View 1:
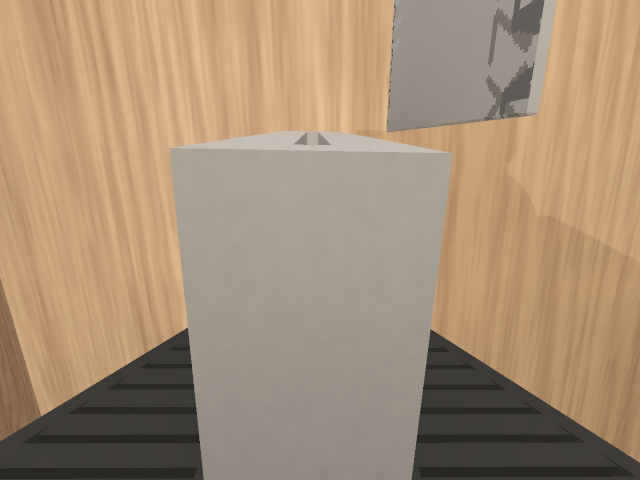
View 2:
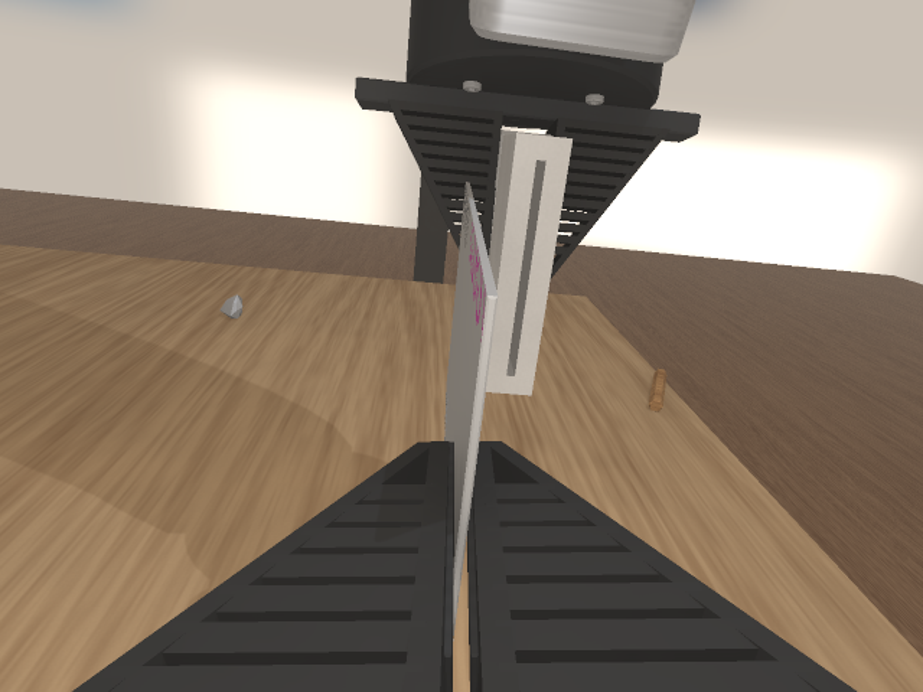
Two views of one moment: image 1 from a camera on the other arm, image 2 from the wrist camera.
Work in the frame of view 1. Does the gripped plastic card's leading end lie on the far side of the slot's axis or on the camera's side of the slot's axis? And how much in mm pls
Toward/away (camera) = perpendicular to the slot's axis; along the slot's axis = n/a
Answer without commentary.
Far side, 8 mm
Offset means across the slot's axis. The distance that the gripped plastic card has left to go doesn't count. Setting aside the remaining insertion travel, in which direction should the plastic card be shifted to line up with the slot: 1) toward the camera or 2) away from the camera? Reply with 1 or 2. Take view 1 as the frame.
1
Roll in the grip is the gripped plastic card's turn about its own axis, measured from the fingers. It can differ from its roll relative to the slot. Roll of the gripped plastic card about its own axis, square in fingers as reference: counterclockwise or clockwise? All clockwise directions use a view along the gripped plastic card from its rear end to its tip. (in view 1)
Clockwise
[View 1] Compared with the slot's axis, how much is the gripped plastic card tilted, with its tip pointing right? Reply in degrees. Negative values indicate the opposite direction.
0
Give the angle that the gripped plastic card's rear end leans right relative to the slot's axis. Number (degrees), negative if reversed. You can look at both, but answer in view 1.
0
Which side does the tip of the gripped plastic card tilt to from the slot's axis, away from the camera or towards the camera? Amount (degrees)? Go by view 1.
Towards, 2°
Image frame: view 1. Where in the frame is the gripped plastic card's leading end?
(425, 127)
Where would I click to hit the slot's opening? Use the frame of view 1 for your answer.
(312, 134)
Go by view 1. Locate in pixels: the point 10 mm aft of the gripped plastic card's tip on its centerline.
(431, 53)
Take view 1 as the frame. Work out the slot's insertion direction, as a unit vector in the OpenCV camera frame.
[-0.02, 0.95, 0.30]
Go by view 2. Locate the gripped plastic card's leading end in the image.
(456, 292)
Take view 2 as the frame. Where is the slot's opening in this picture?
(524, 276)
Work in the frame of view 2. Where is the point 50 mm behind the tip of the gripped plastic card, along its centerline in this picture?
(458, 385)
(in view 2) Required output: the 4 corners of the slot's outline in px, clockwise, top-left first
(536, 160), (546, 161), (514, 376), (506, 375)
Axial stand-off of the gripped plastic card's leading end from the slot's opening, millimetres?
1 mm
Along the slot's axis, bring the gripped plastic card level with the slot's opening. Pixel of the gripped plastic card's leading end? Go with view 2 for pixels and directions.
(456, 291)
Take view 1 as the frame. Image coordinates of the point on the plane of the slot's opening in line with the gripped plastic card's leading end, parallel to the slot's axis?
(424, 136)
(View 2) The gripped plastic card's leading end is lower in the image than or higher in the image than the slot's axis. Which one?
Lower
